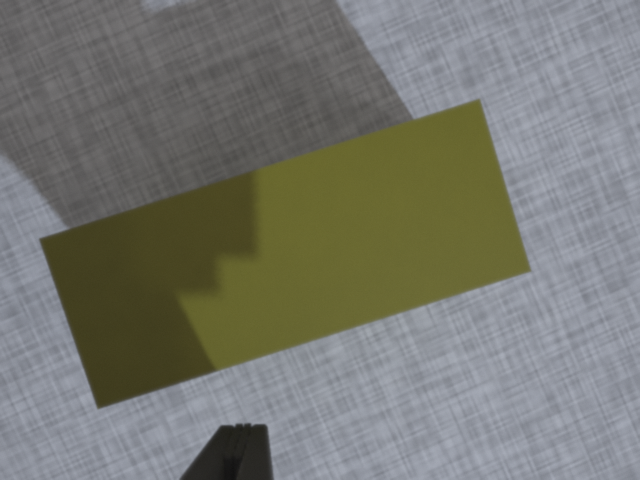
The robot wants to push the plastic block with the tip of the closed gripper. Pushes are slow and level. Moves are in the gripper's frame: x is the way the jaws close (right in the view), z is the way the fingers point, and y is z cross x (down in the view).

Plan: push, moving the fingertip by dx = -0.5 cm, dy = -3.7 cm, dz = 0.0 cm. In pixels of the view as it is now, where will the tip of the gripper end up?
(215, 290)

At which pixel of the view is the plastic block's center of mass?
(292, 248)

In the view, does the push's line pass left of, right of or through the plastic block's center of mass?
Left of it

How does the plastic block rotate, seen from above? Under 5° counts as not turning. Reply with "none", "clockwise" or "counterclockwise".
clockwise
